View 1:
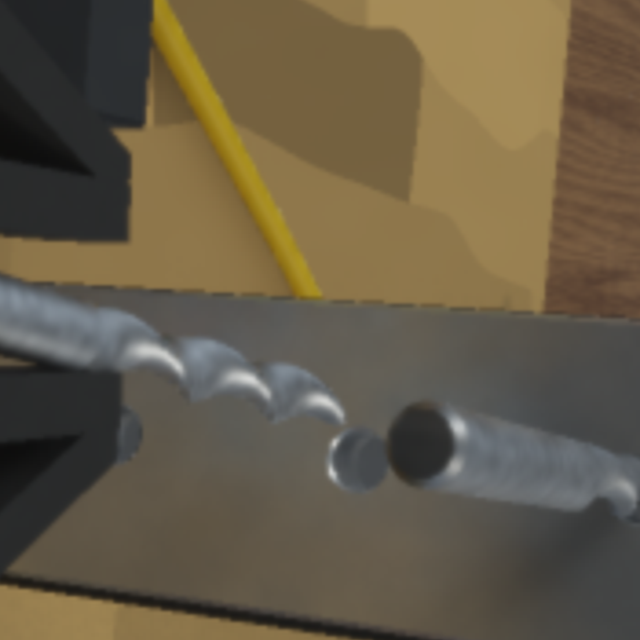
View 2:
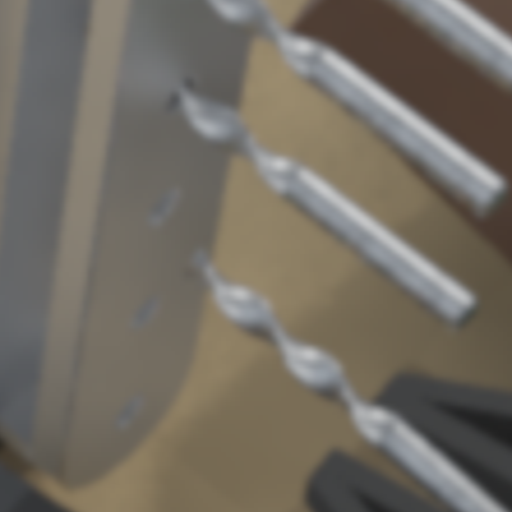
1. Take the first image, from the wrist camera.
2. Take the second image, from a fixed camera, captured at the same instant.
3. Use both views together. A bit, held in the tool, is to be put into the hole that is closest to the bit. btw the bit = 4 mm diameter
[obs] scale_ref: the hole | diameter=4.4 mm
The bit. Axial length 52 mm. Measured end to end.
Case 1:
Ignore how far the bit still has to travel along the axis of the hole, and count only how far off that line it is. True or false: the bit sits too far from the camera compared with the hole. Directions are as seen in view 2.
False
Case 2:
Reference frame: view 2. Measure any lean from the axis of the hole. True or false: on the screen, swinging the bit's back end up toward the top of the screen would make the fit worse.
False
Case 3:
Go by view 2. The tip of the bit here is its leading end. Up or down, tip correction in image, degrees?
Down 3°
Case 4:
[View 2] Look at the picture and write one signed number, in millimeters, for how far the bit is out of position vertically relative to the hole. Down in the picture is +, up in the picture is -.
+2.7 mm
